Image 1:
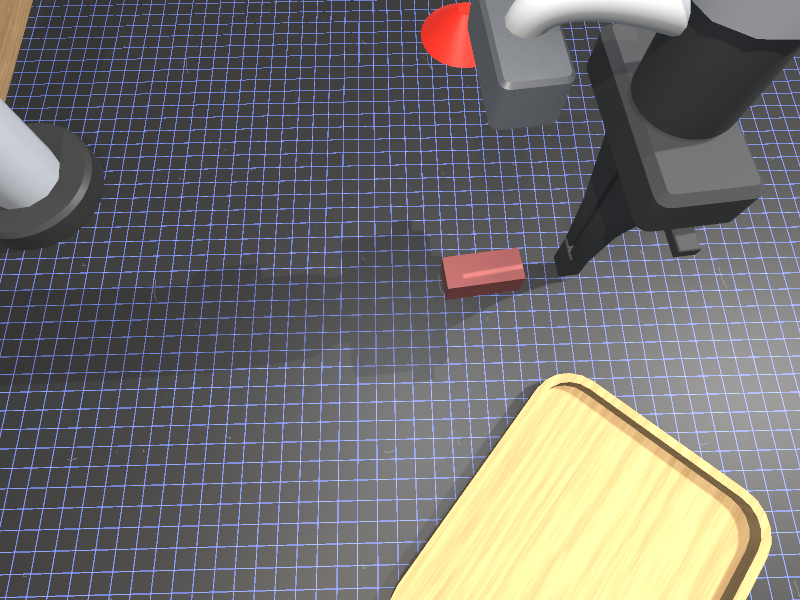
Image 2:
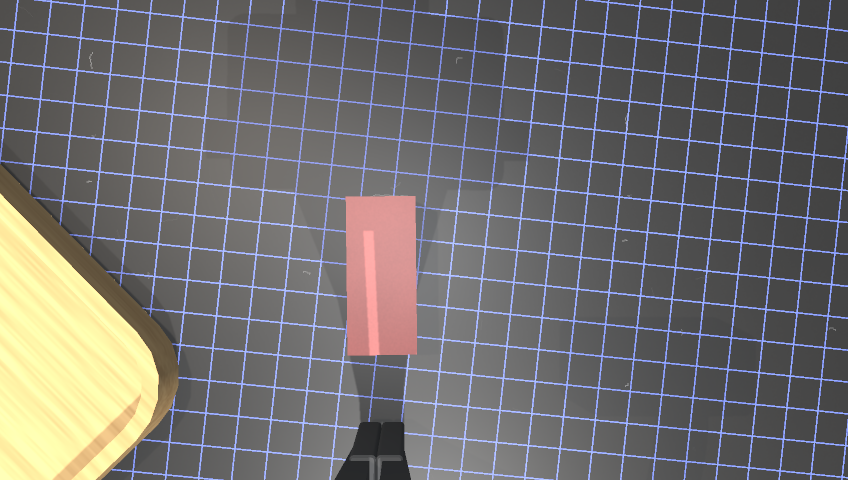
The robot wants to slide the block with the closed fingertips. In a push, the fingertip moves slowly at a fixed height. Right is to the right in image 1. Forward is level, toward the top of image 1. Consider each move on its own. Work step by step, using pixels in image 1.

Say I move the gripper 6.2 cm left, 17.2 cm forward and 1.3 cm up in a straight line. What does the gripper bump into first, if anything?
Path of the gripper's tip: (566, 265) to (461, 43)
Height above the table: 0.9 cm to 2.1 cm
Nothing is in the way.
Answer: Nothing

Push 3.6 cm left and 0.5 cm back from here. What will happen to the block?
Center of mass: (481, 274)
Path: (566, 265) to (511, 271)
The line of the push goes through the center of mass.
That leaves almost no lever to turn it.
Answer: It slides along with almost no turn.

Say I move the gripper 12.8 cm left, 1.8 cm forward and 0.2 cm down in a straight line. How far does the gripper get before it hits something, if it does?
Path of the gripper's tip: (566, 265) to (368, 242)
Height above the table: 0.9 cm to 0.7 cm
After 2.7 cm, a finger hits the block at (520, 262).
Answer: About 2.7 cm

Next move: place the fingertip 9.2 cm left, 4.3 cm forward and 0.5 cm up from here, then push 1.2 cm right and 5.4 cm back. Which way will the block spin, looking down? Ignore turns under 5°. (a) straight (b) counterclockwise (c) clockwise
Center of mass: (481, 274)
Path: (423, 203) to (443, 278)
Looking along the push, its line passes 2.5 cm right of the center of mass.
Pushing on the right turns it counterclockwise.
Answer: b

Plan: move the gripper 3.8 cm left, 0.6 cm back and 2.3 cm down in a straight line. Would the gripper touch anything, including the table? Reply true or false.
Path of the gripper's tip: (566, 265) to (502, 287)
Height above the table: 0.9 cm to -1.4 cm
After 1.8 cm, a finger hits the table at (530, 274).
Answer: true
